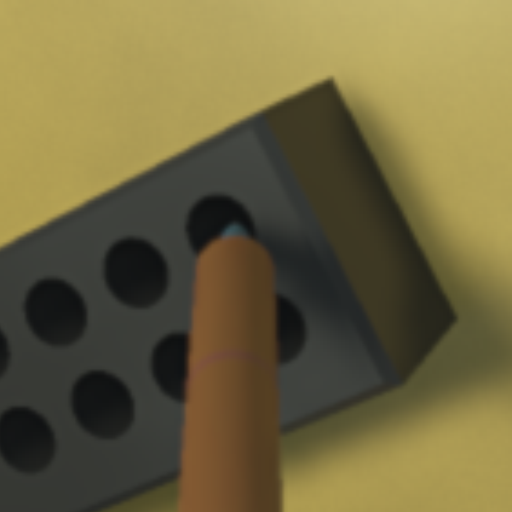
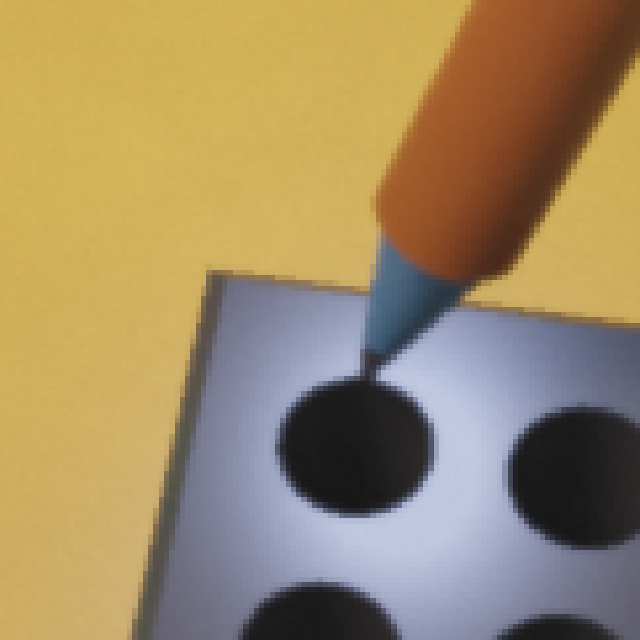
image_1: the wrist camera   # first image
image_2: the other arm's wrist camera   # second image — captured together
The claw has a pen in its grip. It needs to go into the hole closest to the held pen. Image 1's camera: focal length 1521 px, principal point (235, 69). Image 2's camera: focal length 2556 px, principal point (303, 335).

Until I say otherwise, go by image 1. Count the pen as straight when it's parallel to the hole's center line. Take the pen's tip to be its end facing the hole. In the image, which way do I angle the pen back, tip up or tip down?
Tip down
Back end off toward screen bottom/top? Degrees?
Toward screen bottom, 8°
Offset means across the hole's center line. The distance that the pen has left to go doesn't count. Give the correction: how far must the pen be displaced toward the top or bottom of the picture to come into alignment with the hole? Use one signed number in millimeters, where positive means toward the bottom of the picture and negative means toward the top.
+2 mm
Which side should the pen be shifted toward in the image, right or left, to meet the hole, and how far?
Left, 3 mm
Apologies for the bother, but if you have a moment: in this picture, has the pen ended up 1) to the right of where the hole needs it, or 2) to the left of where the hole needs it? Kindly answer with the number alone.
1
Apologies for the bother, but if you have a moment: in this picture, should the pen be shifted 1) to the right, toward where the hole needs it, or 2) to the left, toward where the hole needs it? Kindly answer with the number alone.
2
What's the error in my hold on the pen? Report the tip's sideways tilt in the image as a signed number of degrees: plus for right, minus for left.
-21°
